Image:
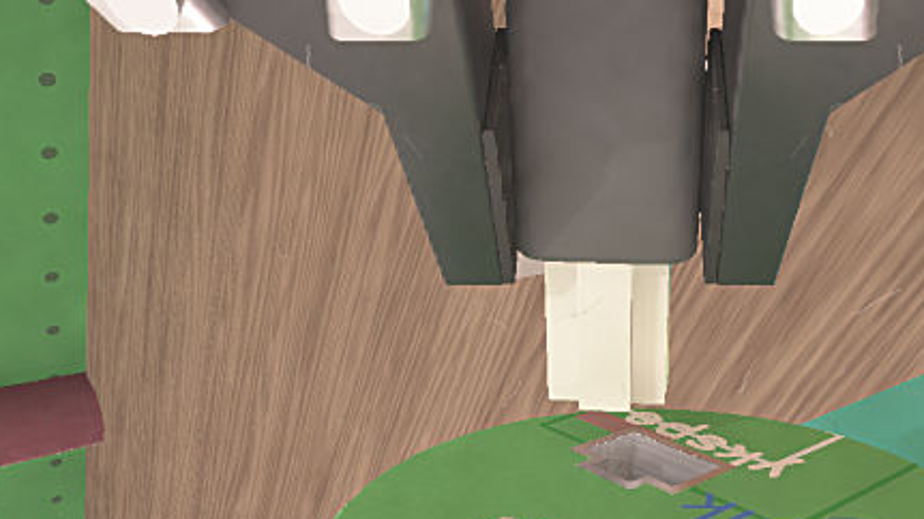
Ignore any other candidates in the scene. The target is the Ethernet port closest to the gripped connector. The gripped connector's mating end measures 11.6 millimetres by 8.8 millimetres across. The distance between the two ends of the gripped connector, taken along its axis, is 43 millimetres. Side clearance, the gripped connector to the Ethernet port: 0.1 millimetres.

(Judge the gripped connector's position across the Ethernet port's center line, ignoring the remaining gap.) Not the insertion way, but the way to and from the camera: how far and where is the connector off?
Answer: 7 mm too far from the camera
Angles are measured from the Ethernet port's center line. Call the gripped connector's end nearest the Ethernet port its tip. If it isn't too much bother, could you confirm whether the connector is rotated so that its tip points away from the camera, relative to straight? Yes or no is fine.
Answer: Yes
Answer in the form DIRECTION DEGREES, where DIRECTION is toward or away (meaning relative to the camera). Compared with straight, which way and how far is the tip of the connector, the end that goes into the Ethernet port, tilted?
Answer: away 3
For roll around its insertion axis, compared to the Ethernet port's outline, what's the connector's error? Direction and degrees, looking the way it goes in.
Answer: Counterclockwise 40°
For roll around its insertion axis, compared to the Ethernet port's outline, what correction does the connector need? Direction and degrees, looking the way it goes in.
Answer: Clockwise 40°
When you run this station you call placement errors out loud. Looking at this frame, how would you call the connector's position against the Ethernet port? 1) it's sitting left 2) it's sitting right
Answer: 1
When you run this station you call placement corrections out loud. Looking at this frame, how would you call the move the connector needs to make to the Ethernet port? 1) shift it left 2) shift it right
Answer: 2
